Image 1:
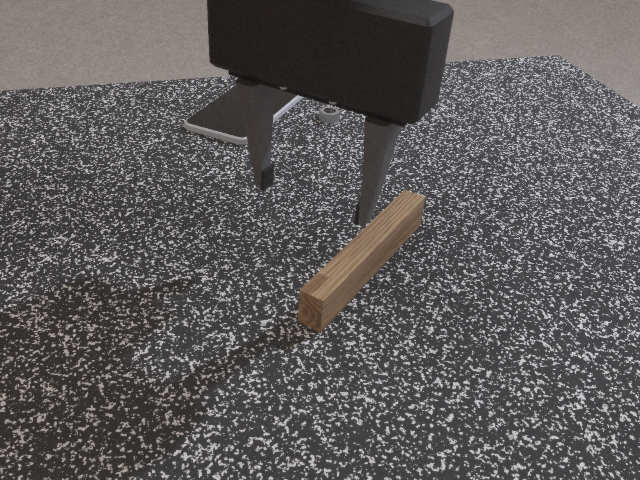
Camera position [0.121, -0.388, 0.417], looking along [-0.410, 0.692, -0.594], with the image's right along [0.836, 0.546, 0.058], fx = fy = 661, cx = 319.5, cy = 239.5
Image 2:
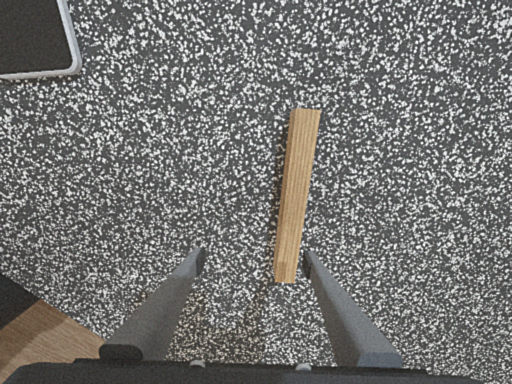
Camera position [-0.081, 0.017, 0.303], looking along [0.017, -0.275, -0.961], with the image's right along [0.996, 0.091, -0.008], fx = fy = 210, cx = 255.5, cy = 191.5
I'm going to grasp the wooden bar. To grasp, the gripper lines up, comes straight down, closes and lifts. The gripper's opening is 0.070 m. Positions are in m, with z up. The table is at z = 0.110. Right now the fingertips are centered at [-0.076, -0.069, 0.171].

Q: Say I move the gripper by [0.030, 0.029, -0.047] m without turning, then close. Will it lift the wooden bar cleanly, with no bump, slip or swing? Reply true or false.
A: true

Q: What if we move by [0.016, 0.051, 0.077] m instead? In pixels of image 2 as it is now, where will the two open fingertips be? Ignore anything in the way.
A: [202, 255] and [431, 262]

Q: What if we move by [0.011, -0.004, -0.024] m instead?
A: [225, 243] and [308, 245]
